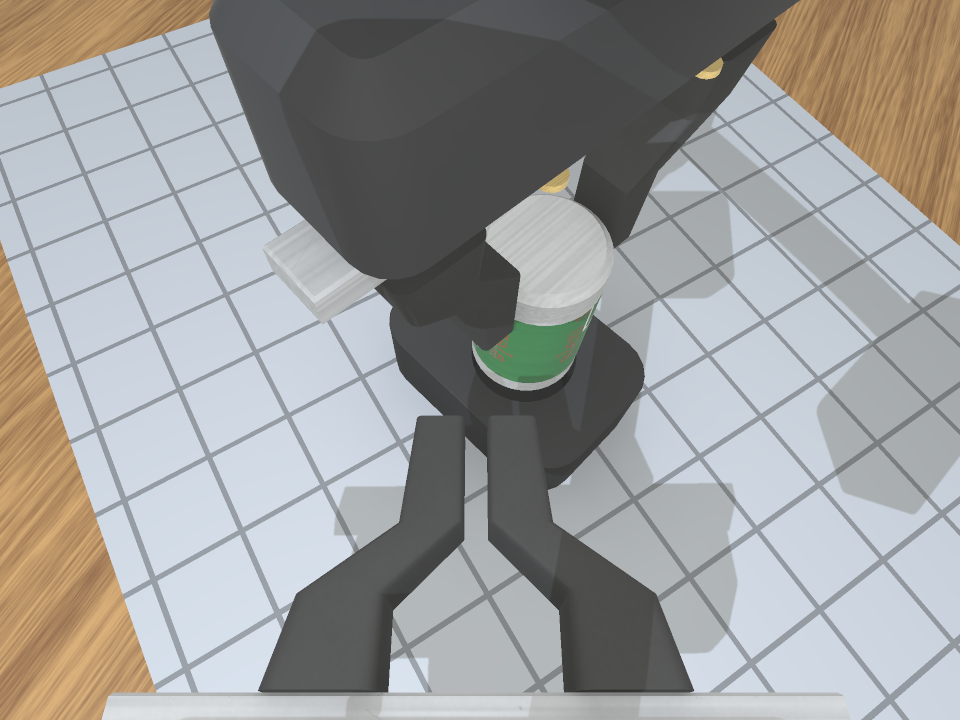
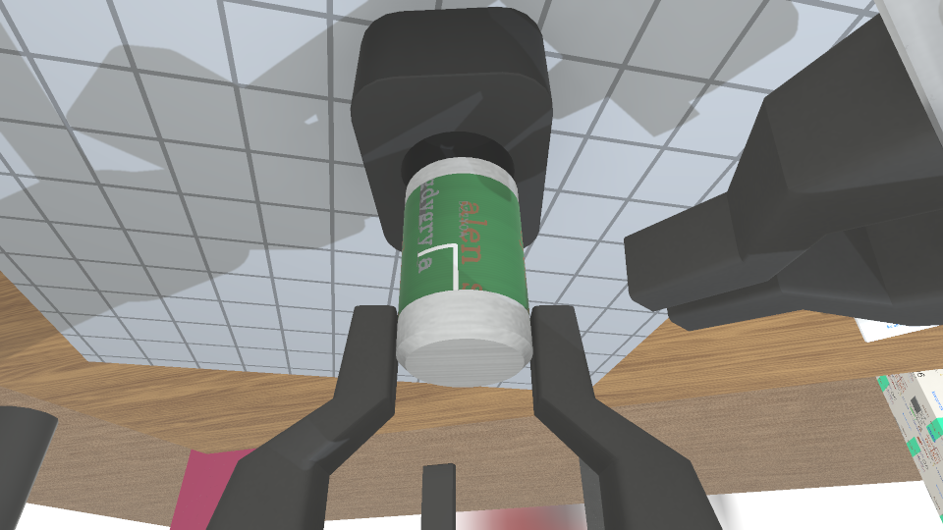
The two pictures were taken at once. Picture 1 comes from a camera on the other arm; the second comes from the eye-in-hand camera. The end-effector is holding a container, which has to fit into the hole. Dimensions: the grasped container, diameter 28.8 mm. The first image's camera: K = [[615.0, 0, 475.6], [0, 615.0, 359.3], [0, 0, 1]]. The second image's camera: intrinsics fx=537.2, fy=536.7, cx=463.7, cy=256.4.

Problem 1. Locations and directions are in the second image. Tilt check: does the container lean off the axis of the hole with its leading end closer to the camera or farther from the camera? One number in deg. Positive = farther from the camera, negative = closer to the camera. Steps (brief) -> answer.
If it were straight, the container would be seen about 49° from end-on
It's seen about 48° from end-on
Its rear end leans 49 - 48 = 1° closer to the camera, so its leading end points farther from the camera
Answer: 1
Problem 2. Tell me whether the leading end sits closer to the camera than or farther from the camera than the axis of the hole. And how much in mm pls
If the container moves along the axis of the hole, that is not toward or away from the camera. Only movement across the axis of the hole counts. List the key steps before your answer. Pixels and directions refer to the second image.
The second image: leading end at (461, 191), hole at (457, 173)
The first image: leading end at (523, 345), hole at (524, 353)
Let g be the gap along the axis, d the offset away from the second image's camera, and s the offset to the right in the second image
s ≈ 1.0 mm
In the second image it looks 4.6 mm out along the axis: 0.73 g + 0.68 d = 4.6
In the first image it looks -0.7 mm across the axis (right is positive): -0.82 d - 0.57 s = -0.7
Solving: g = 6.2 mm, d = 0.2 mm
Answer: Farther, 0.2 mm
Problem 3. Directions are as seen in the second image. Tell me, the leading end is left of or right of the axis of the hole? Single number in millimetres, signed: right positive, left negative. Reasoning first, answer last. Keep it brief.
Leading end at (461, 191), hole at (457, 173)
Gap along the axis ≈ 6.1 mm
Pushed straight in, it lands at (461, 174)
Its miss has a component of 3.9 px right
Scale that way ≈ 3.77 px/mm
Offset = 3.9 / 3.77 = 1.0 mm
Answer: 1.0
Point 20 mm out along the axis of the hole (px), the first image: (531, 318)
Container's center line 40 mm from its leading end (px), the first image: (541, 264)
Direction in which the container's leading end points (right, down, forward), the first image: [-0.03, 0.42, 0.91]
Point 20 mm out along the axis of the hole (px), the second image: (457, 234)
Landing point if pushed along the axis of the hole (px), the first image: (521, 354)
